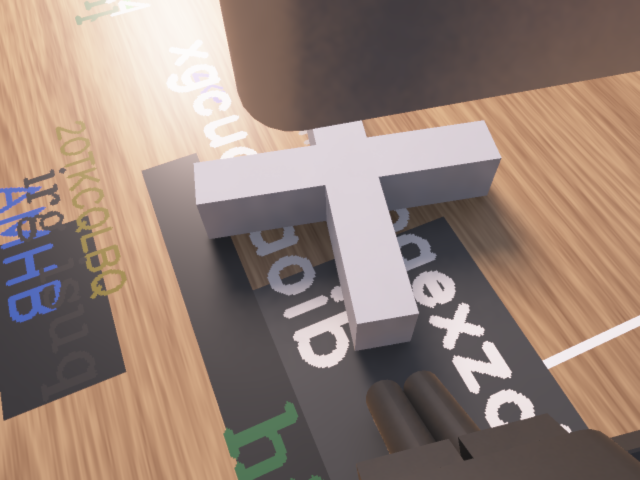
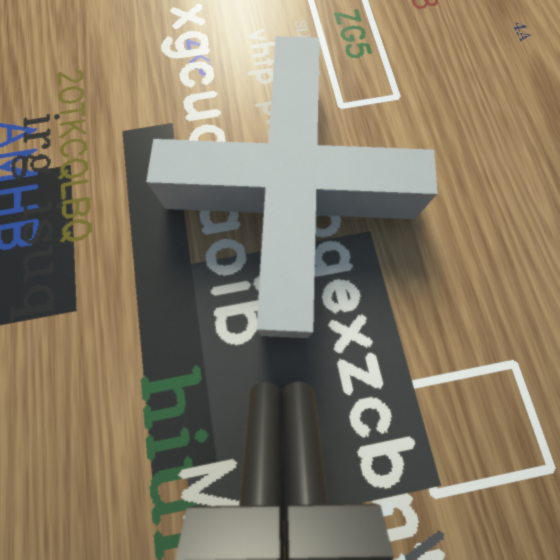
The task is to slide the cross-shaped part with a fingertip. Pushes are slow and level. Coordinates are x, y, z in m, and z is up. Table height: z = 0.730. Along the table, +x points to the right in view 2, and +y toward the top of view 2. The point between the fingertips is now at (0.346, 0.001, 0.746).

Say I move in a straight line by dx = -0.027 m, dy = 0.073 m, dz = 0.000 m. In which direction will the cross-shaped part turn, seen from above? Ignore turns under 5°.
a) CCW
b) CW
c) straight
b
